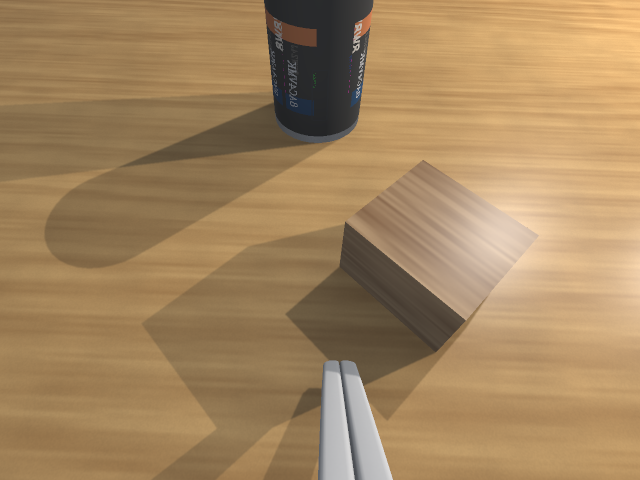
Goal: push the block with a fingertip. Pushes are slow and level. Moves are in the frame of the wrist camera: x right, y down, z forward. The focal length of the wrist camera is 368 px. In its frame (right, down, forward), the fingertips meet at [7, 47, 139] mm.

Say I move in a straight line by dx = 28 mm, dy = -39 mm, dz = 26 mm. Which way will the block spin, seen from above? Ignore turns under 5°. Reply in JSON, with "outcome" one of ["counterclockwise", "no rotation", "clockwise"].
{"outcome": "clockwise"}
